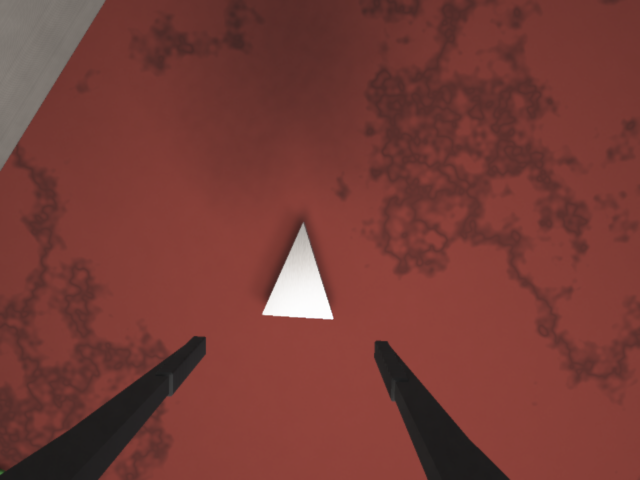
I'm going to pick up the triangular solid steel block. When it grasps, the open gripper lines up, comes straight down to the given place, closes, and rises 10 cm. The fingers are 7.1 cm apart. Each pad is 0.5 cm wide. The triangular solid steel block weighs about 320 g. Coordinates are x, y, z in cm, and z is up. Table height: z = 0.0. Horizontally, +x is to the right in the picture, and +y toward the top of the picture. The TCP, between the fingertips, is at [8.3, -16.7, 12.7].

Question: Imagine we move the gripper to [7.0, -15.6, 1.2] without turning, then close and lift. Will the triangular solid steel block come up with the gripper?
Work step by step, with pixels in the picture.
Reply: Open fingertips: [237, 274] and [332, 276]
Their height above the table: 1.2 cm
Way in: clear.
The fingers overlap it by 1.0 cm from their tips.
Width at the pads: 3.1 cm
Once gripped, the pads press on it about 20° from head-on.
Weight: about 320 g
Center of mass: [300, 282], 0.6 cm horizontally from the middle of where it's gripped
The pads can hold that.
Answer: Yes

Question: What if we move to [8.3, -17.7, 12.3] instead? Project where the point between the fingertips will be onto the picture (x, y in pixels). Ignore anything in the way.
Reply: [291, 368]
